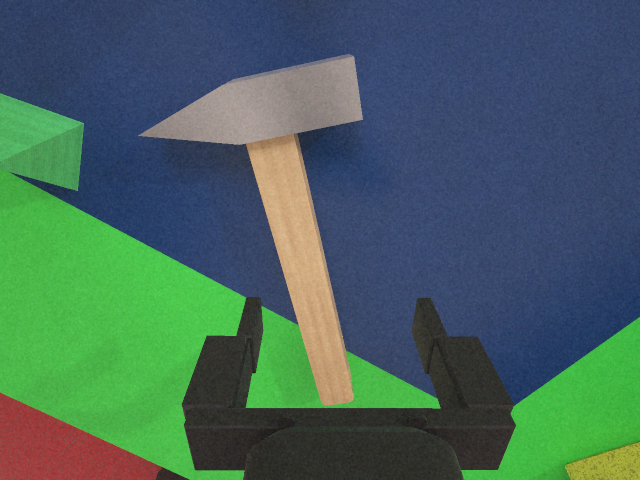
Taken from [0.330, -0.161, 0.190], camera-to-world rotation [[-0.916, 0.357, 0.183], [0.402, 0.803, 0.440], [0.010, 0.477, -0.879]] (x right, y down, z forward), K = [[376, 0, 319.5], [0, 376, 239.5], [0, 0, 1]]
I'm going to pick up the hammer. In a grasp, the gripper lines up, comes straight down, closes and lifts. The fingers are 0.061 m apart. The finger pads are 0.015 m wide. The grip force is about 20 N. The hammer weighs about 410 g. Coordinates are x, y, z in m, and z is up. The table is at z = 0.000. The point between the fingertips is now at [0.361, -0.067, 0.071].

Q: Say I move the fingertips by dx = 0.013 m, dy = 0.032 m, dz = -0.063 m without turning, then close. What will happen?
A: It swings in the fingers, since they grip too far from its center of mass.

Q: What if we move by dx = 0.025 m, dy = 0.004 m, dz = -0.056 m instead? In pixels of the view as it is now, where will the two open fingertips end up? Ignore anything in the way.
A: [237, 268] and [348, 268]

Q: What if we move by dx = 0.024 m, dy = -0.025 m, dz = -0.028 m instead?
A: [196, 251] and [331, 253]
